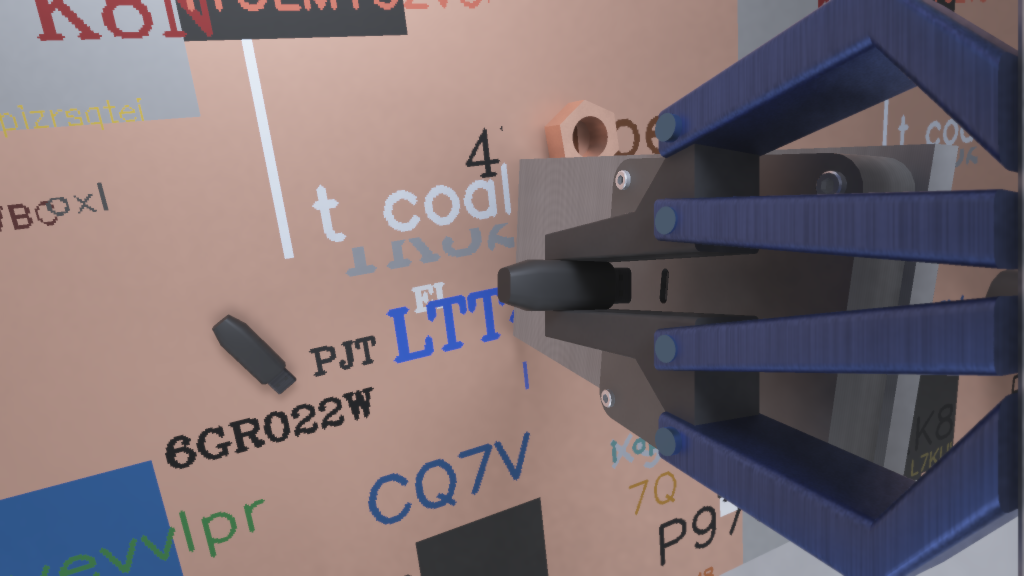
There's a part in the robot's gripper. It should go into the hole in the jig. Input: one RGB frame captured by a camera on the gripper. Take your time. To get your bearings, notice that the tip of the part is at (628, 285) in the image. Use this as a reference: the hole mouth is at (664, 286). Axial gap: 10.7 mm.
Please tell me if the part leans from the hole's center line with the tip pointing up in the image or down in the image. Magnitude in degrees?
Down, 2.2°
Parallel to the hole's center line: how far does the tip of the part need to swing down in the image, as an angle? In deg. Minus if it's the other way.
-2.2
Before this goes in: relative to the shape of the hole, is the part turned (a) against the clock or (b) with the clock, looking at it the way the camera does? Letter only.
a
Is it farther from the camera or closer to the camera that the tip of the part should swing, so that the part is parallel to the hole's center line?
Closer
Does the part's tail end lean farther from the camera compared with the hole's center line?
No
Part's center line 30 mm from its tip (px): (517, 285)
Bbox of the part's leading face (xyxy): [624, 267, 632, 303]
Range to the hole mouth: 14.6 cm
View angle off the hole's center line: 51.3°
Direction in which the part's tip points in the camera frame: [0.86, 0.00, 0.51]
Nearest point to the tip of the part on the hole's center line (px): (627, 288)
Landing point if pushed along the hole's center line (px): (665, 283)
